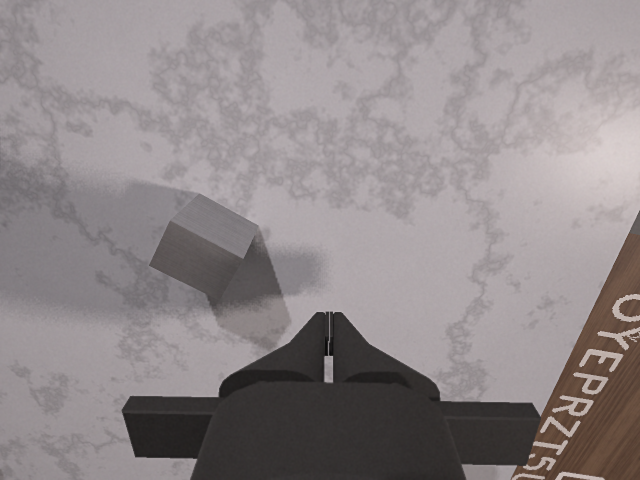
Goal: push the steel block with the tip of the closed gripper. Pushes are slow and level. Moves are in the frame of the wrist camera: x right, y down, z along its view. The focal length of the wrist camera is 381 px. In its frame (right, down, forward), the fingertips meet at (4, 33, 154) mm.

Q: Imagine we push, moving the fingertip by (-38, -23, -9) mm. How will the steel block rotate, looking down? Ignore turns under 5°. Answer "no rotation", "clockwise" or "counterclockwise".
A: no rotation

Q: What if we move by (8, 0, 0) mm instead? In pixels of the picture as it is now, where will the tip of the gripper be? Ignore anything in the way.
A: (348, 320)

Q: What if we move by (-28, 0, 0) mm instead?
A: (259, 320)
